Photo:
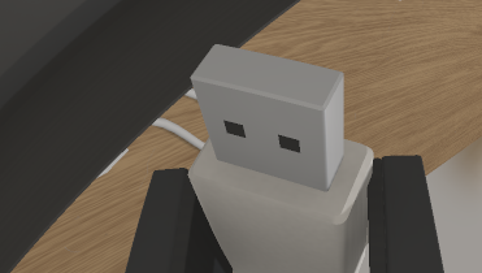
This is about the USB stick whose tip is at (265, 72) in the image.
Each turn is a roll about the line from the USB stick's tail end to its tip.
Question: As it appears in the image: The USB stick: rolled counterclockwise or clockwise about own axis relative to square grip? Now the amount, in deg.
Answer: clockwise, 20 degrees
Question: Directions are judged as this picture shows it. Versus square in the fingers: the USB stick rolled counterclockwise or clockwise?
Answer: clockwise
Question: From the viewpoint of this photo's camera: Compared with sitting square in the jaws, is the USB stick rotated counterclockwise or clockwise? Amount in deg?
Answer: clockwise, 20 degrees
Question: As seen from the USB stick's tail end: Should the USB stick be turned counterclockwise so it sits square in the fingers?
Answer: no
